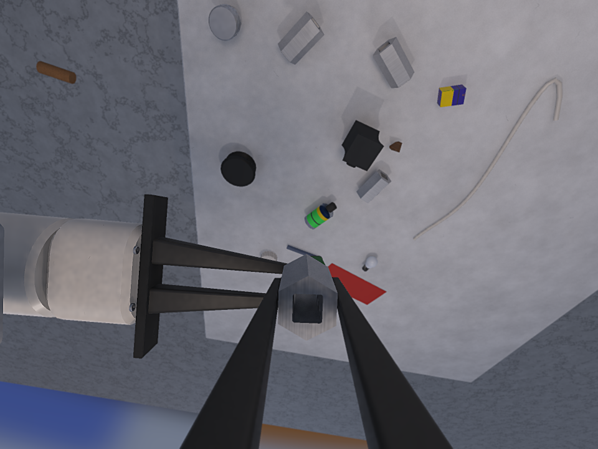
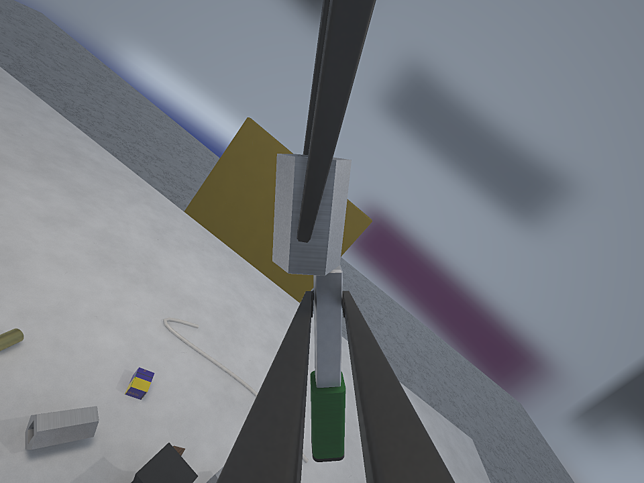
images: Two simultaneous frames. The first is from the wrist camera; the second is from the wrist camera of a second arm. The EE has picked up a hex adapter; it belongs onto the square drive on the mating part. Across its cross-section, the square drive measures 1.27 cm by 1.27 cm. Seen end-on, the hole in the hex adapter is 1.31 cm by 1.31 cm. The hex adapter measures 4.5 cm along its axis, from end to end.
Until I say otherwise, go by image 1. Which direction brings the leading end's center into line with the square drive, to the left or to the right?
right

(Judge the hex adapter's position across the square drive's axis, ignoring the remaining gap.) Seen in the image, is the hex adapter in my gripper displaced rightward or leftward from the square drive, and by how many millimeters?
Leftward, 9 mm

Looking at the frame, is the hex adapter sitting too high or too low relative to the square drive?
Too high

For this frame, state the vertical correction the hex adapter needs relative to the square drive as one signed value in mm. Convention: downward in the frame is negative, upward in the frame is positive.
-10 mm

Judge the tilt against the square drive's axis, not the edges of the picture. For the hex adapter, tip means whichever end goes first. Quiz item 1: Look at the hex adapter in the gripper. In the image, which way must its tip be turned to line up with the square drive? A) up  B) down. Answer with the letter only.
B

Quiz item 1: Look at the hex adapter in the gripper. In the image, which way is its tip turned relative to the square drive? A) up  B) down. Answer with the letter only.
A

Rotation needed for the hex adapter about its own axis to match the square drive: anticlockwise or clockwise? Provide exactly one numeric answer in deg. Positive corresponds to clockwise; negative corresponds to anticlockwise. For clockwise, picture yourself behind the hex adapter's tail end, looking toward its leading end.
-2

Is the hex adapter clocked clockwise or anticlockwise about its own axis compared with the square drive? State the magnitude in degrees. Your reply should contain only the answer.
clockwise, 2 deg
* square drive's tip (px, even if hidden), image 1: x=319, y=294
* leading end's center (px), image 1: x=305, y=278
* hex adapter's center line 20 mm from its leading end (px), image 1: x=306, y=289
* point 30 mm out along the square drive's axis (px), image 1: x=323, y=309
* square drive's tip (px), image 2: x=327, y=265
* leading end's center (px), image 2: x=306, y=263
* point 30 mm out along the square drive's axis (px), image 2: x=327, y=201
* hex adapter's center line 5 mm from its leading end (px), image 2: x=307, y=252
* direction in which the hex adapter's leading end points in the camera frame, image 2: [-0.08, 0.95, 0.30]
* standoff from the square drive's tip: 5 mm
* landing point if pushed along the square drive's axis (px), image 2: x=306, y=273
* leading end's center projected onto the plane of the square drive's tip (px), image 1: x=305, y=277

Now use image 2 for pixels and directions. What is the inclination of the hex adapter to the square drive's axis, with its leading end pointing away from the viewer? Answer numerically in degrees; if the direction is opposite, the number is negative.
-1
